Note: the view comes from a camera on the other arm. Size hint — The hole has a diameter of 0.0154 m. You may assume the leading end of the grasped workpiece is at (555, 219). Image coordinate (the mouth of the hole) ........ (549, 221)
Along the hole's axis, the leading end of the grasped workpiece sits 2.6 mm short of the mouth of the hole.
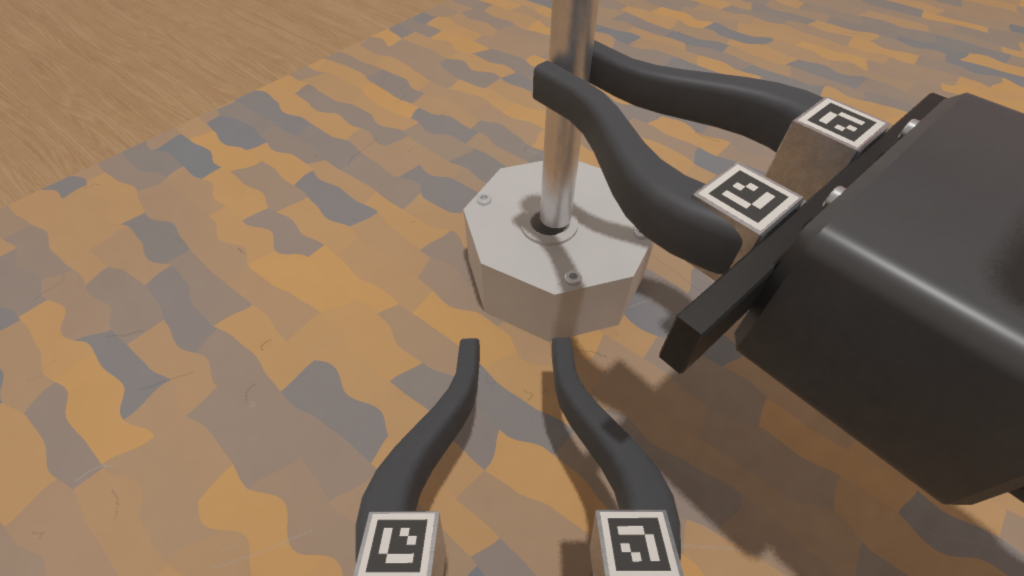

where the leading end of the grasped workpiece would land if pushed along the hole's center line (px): (554, 223)

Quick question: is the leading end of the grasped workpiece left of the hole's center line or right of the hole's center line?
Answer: right
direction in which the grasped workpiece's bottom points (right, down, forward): [0.01, 0.60, 0.80]

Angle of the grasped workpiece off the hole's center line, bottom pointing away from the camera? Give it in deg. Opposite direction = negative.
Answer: 1

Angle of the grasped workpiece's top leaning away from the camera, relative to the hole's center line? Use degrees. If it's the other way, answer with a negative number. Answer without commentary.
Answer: -1

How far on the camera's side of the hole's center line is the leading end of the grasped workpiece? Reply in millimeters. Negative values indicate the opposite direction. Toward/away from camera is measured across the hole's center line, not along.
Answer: 0.8
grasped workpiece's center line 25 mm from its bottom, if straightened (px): (559, 171)
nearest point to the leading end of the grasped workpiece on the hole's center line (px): (549, 217)
